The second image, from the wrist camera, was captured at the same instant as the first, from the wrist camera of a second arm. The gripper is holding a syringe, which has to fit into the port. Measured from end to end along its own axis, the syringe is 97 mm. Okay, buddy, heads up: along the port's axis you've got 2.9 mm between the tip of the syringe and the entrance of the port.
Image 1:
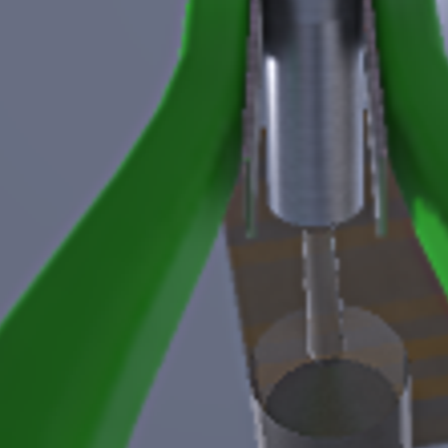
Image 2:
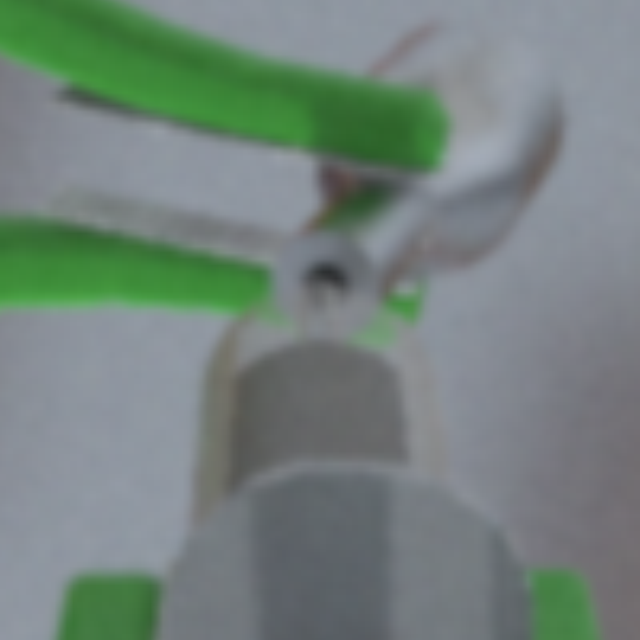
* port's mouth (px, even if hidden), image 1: (315, 199)
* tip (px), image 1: (317, 223)
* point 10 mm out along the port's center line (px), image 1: (317, 280)
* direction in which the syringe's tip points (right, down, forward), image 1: [-0.07, -0.77, -0.63]
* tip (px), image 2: (316, 296)
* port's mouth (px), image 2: (325, 286)
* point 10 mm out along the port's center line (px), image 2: (294, 324)
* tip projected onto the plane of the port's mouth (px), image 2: (325, 286)
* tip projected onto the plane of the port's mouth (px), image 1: (316, 199)
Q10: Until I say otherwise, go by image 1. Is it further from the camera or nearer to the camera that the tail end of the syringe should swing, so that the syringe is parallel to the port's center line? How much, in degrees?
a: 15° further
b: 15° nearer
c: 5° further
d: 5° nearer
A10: b
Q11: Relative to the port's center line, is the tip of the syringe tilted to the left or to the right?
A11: left
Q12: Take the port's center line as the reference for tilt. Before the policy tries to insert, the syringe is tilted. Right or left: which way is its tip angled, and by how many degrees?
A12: Left, 2 degrees
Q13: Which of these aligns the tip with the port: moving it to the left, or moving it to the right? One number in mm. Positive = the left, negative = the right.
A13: 0
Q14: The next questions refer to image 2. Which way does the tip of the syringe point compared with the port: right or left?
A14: Left
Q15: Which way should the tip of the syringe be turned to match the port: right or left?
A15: Right
